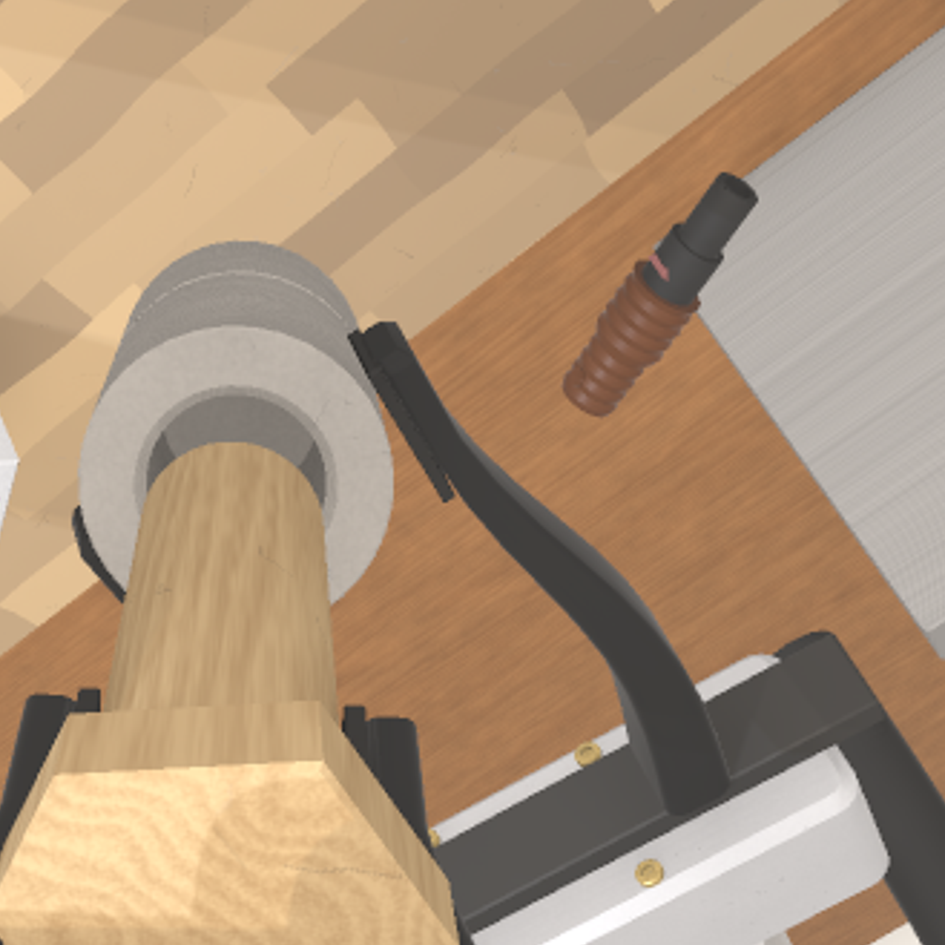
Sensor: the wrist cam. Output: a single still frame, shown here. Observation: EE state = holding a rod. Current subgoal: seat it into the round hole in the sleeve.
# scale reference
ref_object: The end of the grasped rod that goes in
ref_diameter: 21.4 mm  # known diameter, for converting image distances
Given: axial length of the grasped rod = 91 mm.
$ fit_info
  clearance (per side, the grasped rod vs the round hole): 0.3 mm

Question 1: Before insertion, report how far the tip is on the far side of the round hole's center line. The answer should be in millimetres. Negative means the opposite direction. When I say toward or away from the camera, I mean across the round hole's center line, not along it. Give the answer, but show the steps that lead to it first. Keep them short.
Tip at x=232, y=531, round hole at x=236, y=488
Gap along the axis ≈ 11.1 mm
Pushed straight in, it lands at x=233, y=504
Its miss has a component of 16.9 px further from the camera
Scale that way ≈ 8.01 px/mm
Offset = 16.9 / 8.01 = 2.1 mm
Final answer: 2.1
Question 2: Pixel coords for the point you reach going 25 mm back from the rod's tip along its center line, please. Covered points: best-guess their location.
x=227, y=613
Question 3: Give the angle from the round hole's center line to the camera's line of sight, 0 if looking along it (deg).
15
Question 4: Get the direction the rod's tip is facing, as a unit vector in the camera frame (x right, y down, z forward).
[0.00, -0.48, 0.88]
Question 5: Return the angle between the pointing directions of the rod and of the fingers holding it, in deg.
6
